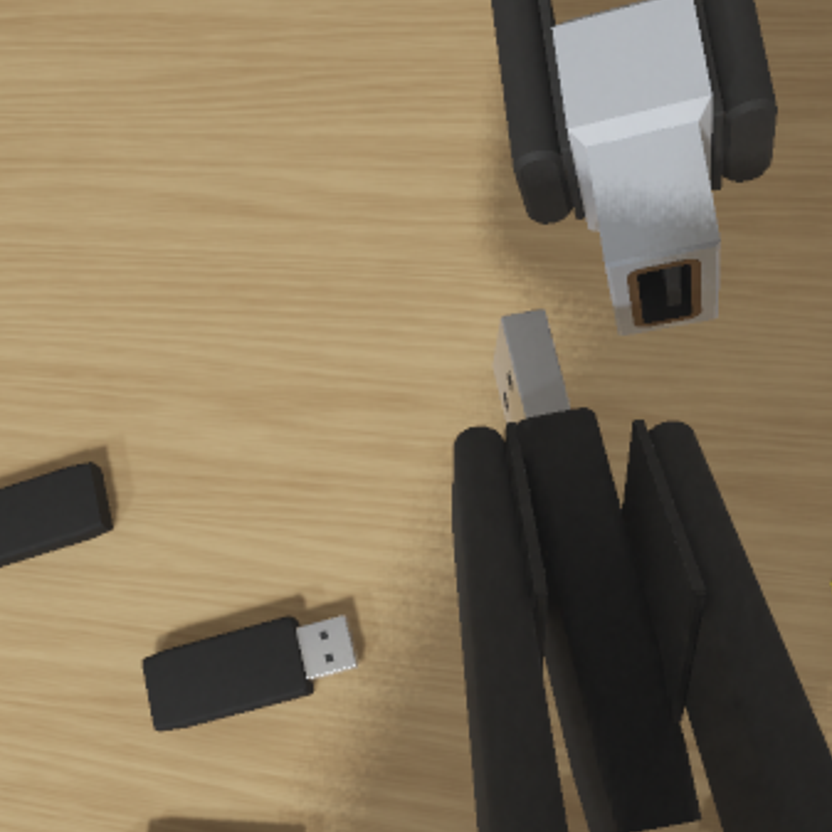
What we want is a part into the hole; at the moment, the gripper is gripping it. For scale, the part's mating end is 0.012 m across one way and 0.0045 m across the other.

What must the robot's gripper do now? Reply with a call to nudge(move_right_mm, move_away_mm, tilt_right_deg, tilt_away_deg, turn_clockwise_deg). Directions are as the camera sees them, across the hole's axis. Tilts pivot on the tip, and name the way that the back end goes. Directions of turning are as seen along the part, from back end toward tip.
nudge(15.2, -0.8, -6, 0, -14)
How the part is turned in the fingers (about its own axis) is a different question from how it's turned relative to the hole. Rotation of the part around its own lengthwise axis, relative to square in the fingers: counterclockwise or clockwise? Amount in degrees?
0°
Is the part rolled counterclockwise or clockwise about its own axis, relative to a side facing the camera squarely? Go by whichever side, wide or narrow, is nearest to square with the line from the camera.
clockwise
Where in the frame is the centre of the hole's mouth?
(665,295)
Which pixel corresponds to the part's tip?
(516,337)
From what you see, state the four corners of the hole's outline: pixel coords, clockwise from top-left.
(636,273), (690,262), (692,314), (643,323)
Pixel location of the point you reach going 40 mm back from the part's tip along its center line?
(615,724)
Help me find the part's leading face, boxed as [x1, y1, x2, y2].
[491, 306, 544, 365]
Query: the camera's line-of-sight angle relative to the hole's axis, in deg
66°
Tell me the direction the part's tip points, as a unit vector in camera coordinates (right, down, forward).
[-0.18, -0.93, 0.32]
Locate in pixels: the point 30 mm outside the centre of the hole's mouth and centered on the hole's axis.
(716,590)
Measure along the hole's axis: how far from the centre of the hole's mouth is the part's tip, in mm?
1.4 mm
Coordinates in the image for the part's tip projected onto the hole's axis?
(667,308)
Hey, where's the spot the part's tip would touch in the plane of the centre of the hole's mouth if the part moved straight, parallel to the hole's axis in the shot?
(515,324)
